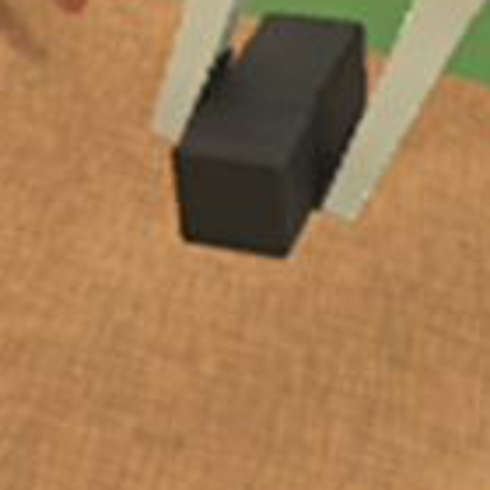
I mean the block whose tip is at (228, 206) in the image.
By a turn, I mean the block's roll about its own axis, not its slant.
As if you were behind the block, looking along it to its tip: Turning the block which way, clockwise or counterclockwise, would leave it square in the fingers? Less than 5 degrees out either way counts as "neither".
counterclockwise
